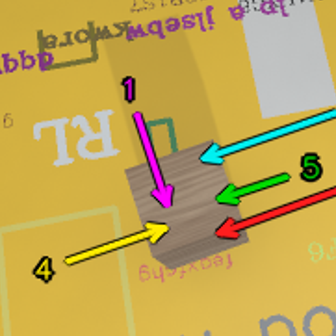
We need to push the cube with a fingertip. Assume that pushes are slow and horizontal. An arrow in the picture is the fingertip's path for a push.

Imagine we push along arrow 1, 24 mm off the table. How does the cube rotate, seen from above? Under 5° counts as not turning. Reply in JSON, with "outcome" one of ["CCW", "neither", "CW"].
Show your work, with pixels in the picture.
The push goes from (137, 114) to (166, 204).
In the picture, it goes mostly down.
The center of mass is at (191, 208). Projected to the push's height, it's at (186, 201).
The push's line passes left of the center of mass.
Pushing down, left of the center of mass, turns it counterclockwise.
Answer: {"outcome": "CCW"}
